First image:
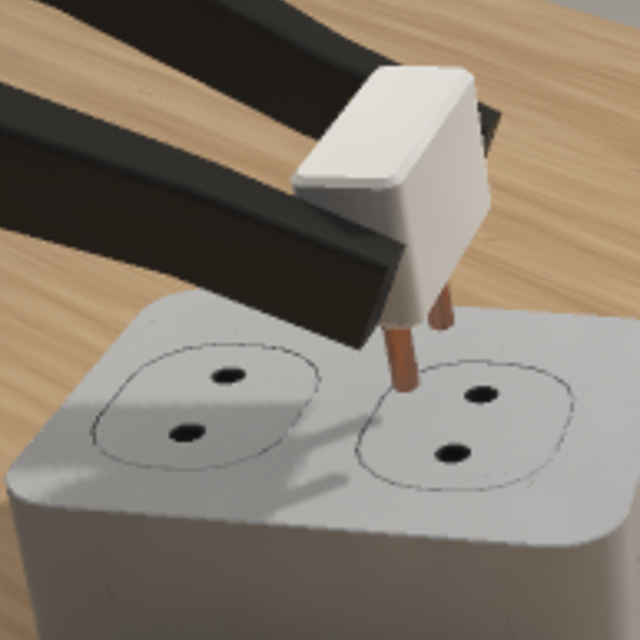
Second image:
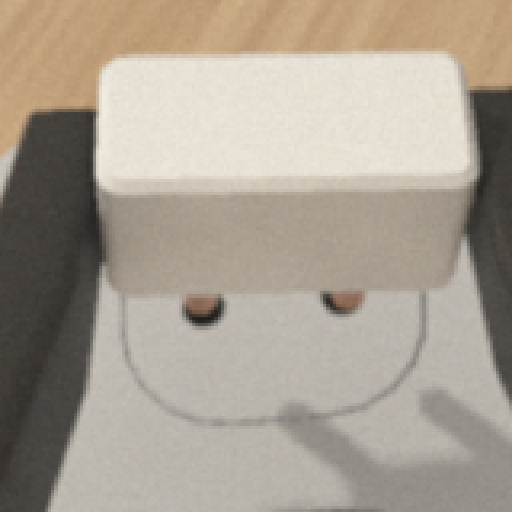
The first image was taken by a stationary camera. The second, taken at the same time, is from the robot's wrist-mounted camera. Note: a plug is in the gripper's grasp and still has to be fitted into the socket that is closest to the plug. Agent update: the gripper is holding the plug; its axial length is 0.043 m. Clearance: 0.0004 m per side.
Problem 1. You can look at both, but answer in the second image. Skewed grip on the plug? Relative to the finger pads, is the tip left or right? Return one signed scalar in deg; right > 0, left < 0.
-3
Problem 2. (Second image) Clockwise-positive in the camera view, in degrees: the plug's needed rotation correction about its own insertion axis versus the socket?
-2°
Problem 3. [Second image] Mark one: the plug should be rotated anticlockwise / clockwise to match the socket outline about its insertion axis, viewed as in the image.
anticlockwise
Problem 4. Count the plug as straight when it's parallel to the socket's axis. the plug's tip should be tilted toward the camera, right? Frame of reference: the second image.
yes
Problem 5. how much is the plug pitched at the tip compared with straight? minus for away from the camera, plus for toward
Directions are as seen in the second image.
-3°
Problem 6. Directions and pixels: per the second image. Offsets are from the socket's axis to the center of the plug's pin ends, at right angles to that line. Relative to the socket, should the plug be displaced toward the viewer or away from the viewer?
Away from the viewer
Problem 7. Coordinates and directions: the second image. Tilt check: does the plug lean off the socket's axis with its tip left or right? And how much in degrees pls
Left, 3°
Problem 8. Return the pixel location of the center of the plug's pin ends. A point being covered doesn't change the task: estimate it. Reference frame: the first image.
[424, 355]
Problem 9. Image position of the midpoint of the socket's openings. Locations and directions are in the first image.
[467, 423]
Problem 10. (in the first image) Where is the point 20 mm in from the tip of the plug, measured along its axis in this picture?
[407, 250]
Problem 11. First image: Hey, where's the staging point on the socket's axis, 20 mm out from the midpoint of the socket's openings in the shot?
[459, 318]
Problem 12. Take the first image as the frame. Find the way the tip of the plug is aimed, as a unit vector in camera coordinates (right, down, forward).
[0.05, 0.84, 0.54]
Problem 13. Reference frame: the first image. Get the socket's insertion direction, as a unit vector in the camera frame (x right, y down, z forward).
[-0.02, 0.87, 0.50]
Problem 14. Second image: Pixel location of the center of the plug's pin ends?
[274, 297]
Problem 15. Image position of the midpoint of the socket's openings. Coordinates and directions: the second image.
[273, 301]
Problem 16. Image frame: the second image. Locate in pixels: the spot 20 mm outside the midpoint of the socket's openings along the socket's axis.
[268, 222]
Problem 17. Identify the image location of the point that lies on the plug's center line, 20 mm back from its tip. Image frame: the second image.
[279, 220]
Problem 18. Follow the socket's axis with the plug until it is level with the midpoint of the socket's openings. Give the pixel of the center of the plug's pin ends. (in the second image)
[277, 345]
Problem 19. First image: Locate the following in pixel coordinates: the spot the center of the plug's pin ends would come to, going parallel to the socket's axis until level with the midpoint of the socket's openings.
[430, 420]
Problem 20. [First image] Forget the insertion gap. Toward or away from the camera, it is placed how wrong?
Too far away from the camera
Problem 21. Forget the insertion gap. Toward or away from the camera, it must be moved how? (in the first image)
Toward the camera
